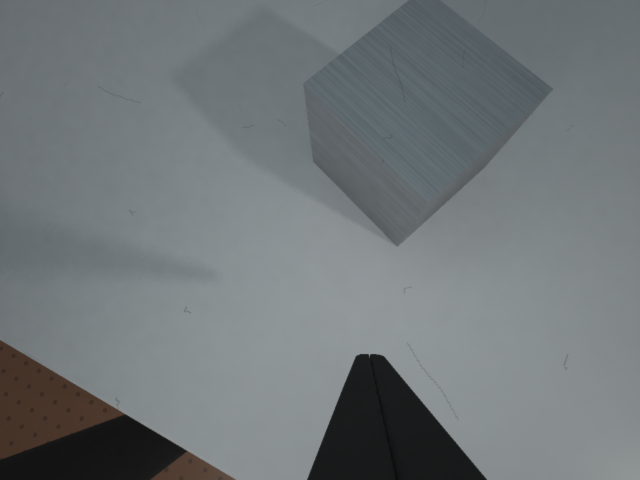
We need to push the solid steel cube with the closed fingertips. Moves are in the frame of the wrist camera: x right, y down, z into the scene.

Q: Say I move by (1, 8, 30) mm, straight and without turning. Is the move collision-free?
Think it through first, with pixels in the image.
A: Path of the gripper's tip: (369, 359) to (362, 354)
Height above the table: 51 mm to 21 mm
Nothing is in the way.
Answer: Yes.
